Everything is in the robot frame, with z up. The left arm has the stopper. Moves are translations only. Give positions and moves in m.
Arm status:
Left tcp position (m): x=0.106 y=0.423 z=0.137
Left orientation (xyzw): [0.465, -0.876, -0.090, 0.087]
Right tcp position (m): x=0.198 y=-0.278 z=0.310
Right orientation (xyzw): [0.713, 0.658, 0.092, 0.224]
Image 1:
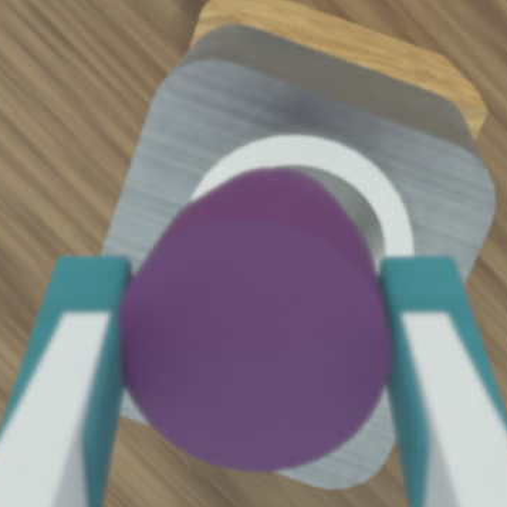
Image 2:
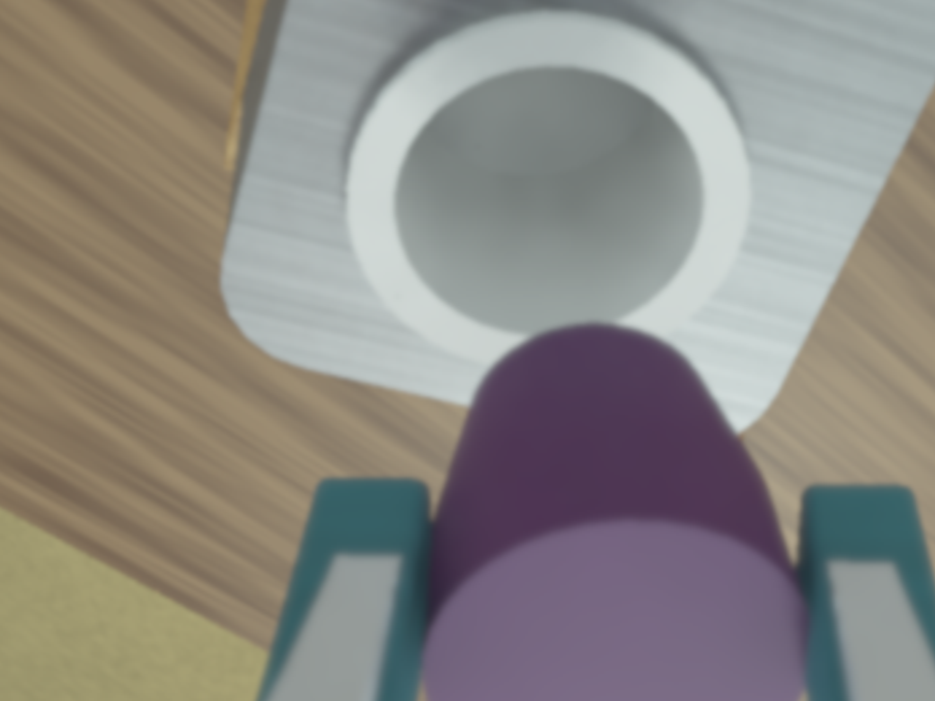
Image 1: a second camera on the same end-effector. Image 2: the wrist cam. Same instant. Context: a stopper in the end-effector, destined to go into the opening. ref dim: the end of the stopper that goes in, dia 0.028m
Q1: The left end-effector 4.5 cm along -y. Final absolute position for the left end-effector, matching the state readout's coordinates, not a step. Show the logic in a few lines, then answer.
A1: Now at x=0.106 y=0.423 z=0.137
Move by x=0.000 y=-0.045 z=0.000
x: 0.106 + 0.000 = 0.106
y: 0.423 - 0.045 = 0.378
z: 0.137 + 0.000 = 0.137
Answer: x=0.106 y=0.378 z=0.137
